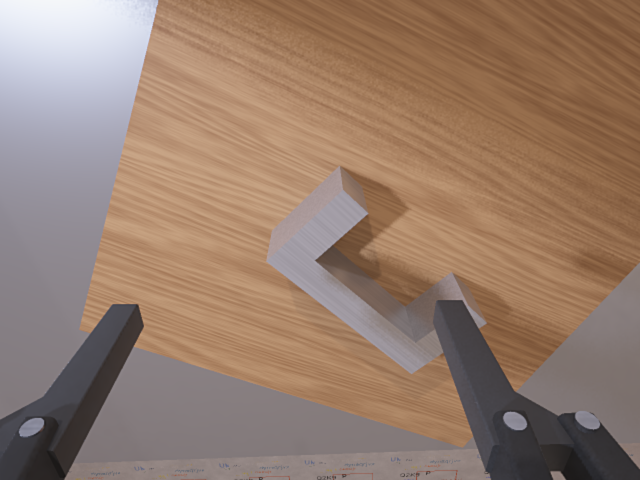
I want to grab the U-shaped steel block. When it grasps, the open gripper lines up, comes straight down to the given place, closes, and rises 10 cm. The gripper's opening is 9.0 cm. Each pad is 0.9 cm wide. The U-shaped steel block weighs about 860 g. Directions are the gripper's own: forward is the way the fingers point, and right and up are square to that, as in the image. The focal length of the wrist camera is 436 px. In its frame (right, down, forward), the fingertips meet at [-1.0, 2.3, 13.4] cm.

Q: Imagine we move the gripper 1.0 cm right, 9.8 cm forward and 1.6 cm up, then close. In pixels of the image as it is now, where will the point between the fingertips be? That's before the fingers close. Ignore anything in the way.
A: [318, 159]

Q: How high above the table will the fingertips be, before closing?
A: 1.8 cm

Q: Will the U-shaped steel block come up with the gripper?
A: No
